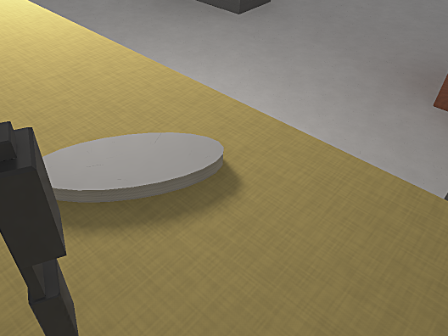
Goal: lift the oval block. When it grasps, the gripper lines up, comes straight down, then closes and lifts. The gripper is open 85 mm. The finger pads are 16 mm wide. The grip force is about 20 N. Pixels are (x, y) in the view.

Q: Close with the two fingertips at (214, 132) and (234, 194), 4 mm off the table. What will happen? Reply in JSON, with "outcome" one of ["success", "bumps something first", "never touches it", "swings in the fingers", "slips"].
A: {"outcome": "slips"}
